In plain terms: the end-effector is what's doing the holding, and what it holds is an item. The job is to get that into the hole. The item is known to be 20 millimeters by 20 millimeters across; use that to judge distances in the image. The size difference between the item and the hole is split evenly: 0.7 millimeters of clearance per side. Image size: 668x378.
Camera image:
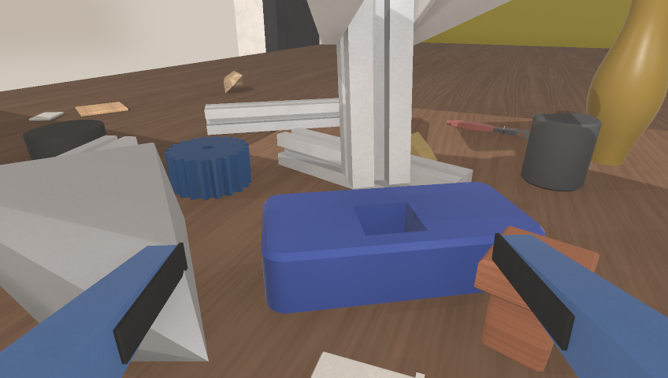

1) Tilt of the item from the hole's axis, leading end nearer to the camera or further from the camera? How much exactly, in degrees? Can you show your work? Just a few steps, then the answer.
If it were straight, the item would be seen about 67° from end-on
It's seen about 71° from end-on
Its top leans 71 - 67 = 4° further from the camera, so its leading end points nearer to the camera
=> nearer, 4°
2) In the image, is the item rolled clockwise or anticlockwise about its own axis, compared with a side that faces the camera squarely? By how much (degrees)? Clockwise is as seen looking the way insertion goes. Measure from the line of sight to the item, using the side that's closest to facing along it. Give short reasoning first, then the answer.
Across its leading end, its midline runs from (346, 179) to (400, 173)
Square to the camera, that would run from (346, 176) to (401, 176)
So it's rolled about 15° anticlockwise
=> anticlockwise, 15°
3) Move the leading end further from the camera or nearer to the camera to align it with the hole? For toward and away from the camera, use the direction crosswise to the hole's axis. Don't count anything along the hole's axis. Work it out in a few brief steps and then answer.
Leading end at (373, 176), hole at (388, 217)
Gap along the axis ≈ 12.3 mm
Pushed straight in, it lands at (372, 206)
Its miss has a component of 10.0 px further from the camera
Scale that way ≈ 1.28 px/mm
Offset = 10.0 / 1.28 = 7.8 mm
=> nearer
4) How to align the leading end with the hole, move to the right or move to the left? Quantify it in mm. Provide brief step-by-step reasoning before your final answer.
Leading end at (373, 176), hole at (388, 217)
Gap along the axis ≈ 12.3 mm
Pushed straight in, it lands at (372, 206)
Its miss has a component of 16.3 px to the left
Scale that way ≈ 2.75 px/mm
Offset = 16.3 / 2.75 = 5.9 mm
=> right, 5.9 mm
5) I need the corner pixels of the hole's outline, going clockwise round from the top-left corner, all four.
(352, 206), (407, 202), (428, 230), (365, 235)
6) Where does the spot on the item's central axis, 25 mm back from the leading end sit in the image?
(373, 107)
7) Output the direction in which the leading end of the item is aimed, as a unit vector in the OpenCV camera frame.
[0.05, 0.94, 0.35]
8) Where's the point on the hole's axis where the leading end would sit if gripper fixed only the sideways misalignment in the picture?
(390, 186)
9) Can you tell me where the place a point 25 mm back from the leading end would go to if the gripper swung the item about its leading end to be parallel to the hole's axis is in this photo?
(377, 108)
